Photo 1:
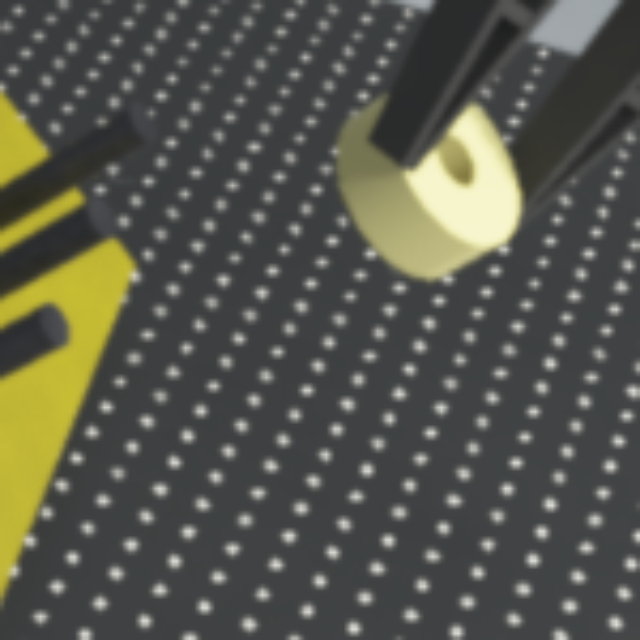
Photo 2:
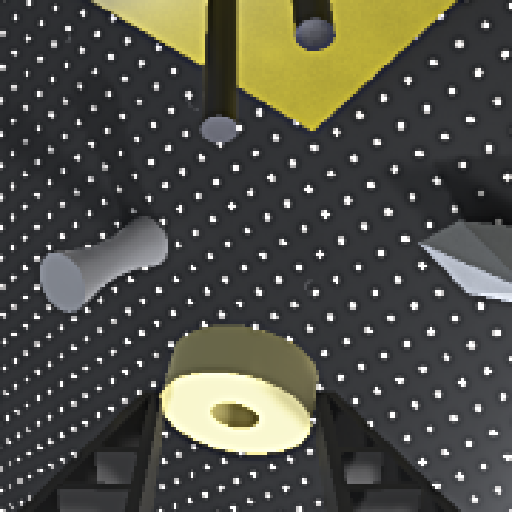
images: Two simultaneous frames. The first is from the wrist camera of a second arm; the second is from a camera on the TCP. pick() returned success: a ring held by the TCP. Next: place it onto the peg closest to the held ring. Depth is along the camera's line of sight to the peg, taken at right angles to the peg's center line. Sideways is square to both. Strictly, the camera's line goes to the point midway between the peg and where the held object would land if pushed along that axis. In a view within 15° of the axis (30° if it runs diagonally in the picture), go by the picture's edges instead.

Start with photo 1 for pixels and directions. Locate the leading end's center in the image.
[398, 196]
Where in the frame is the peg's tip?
[55, 324]
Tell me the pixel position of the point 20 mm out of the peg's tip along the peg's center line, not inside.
[154, 271]
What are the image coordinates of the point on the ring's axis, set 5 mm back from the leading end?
[427, 178]
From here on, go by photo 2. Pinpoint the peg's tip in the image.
[219, 129]
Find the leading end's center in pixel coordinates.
[244, 368]
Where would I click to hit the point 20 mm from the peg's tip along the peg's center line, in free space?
[217, 195]
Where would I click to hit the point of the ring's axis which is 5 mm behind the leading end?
[239, 392]
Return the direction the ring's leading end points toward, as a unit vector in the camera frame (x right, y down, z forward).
[0.18, -0.70, 0.69]
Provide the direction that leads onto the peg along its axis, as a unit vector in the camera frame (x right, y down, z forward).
[0.00, -0.72, 0.70]
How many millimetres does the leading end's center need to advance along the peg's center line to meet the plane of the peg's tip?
58.1 mm
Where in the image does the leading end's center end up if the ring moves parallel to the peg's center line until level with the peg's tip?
[243, 146]
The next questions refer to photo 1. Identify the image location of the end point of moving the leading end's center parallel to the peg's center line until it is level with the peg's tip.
[80, 358]
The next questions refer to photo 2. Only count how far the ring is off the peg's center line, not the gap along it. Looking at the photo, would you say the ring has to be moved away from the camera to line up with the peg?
No
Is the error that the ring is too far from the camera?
Yes
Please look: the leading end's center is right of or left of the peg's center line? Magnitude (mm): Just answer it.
right, 5.3 mm
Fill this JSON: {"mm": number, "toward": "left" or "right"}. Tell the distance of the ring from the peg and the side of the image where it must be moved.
{"mm": 5.3, "toward": "left"}
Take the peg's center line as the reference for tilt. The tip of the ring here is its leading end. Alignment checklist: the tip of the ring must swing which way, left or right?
left
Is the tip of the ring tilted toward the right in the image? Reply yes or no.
yes
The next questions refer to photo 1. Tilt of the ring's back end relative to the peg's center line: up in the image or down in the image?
up
